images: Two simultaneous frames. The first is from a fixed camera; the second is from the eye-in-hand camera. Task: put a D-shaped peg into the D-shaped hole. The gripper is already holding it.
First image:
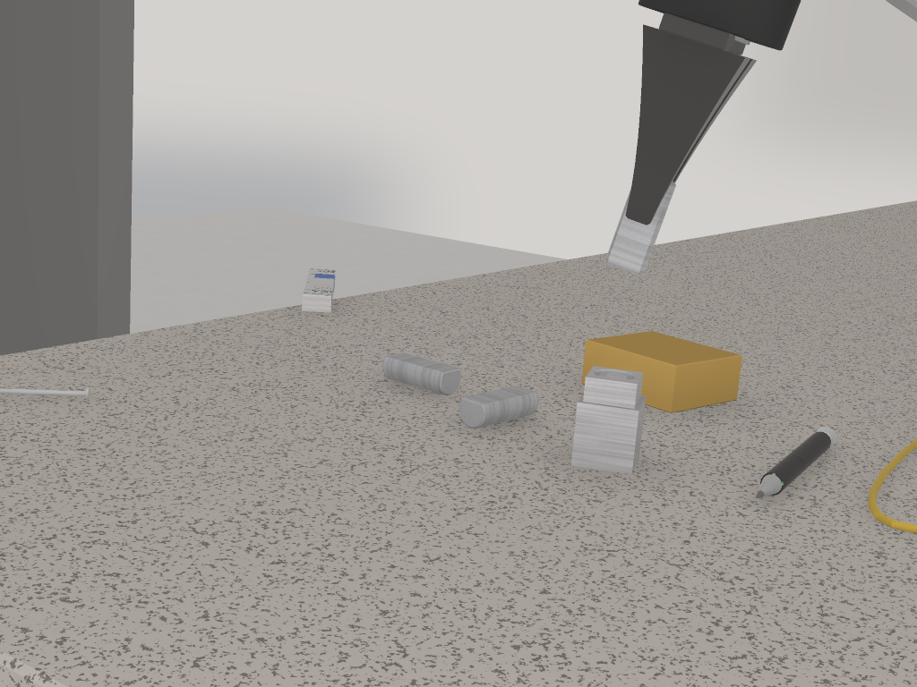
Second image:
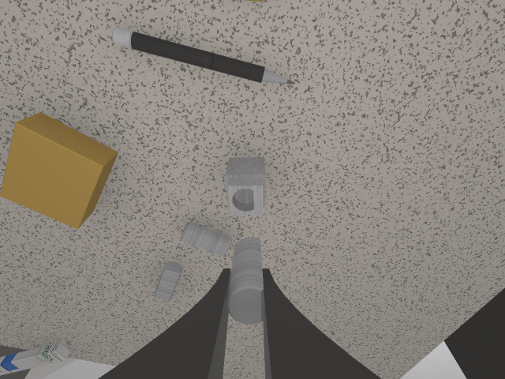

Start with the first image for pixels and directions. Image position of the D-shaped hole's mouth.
(614, 374)

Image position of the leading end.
(624, 267)

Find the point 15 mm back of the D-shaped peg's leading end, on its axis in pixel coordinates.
(637, 232)

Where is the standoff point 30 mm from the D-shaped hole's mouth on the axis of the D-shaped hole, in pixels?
(622, 302)

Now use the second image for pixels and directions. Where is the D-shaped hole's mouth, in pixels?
(245, 200)

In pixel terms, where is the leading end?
(250, 252)

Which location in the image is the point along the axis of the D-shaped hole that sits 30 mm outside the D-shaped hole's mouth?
(244, 232)

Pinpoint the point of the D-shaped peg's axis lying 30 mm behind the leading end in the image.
(250, 292)

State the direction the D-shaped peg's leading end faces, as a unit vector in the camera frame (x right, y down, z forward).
[0.00, -0.28, 0.96]

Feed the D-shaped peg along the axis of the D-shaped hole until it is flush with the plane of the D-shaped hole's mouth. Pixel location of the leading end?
(251, 201)

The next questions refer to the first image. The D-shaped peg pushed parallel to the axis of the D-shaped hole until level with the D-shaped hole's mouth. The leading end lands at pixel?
(612, 376)

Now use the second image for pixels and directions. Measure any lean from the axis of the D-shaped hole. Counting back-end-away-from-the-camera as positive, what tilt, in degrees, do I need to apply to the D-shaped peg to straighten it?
14 degrees

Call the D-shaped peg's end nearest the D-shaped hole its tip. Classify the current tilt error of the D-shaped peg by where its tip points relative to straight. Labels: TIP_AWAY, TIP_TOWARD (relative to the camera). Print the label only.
TIP_AWAY

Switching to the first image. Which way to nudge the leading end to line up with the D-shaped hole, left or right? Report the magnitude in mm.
right, 1 mm

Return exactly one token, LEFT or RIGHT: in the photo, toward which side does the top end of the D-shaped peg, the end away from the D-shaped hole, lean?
RIGHT
